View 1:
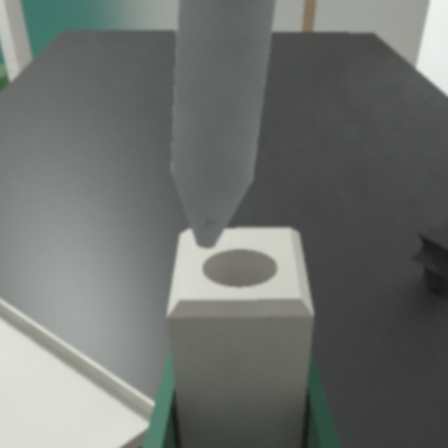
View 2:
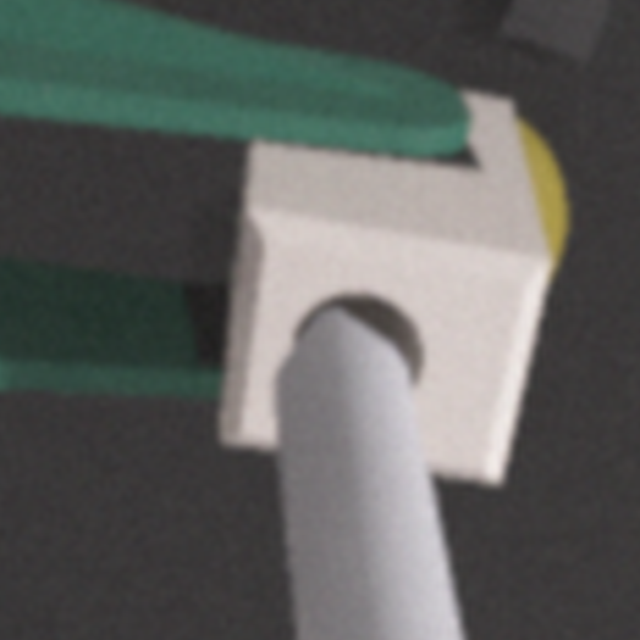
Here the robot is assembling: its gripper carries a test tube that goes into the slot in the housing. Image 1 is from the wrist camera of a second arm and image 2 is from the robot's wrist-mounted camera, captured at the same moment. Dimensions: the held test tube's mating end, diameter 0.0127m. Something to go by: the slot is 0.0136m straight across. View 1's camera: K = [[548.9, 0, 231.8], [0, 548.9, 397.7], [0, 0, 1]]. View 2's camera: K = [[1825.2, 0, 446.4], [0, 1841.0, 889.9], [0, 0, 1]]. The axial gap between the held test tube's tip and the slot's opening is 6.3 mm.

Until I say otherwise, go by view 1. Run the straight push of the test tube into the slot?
Not yet. Swing the test tube's rear end 8° left and 5° closer to the camera, pivoting on its tip. Shift the test tube 0.006 m right and 0.003 m farther from the camera. Then slide it straight in.
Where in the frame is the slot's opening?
(239, 267)
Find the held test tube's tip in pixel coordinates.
(205, 244)
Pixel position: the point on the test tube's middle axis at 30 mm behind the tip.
(224, 30)
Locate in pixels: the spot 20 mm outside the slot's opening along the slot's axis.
(239, 151)
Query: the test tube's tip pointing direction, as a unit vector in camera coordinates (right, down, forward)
[-0.11, 0.79, 0.60]
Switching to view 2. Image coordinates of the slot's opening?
(356, 357)
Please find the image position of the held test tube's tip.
(330, 323)
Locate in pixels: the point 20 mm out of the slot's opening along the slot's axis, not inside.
(360, 450)
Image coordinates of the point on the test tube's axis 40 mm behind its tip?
(371, 592)
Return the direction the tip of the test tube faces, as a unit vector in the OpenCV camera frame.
[-0.12, -0.74, 0.66]
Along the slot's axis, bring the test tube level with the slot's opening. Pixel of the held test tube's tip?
(330, 297)
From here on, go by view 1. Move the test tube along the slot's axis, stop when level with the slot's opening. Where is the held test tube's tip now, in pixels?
(207, 277)
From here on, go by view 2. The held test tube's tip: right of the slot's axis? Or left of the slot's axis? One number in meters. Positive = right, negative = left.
-0.002
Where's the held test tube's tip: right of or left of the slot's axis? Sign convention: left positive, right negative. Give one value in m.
0.002
